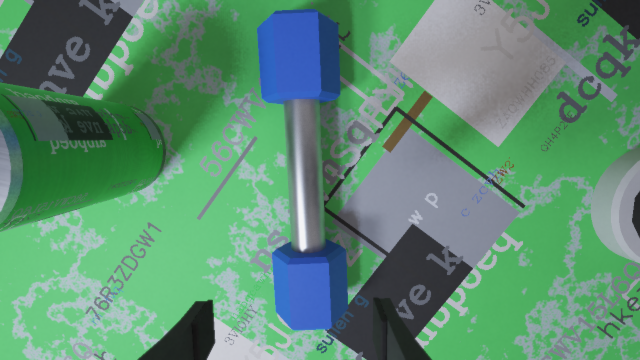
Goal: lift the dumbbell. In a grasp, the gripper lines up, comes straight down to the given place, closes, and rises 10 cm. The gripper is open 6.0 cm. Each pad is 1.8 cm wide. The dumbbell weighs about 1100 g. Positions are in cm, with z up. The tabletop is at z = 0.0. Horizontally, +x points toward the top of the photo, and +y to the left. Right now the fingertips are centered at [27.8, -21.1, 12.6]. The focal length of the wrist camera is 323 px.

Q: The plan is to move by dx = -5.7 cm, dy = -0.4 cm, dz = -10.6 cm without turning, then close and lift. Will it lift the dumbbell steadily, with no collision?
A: No

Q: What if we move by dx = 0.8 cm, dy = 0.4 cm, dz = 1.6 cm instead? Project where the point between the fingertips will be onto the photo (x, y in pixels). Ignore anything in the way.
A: [278, 325]

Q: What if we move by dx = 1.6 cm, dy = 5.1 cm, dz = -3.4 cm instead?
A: [191, 248]

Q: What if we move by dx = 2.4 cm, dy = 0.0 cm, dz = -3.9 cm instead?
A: [299, 229]
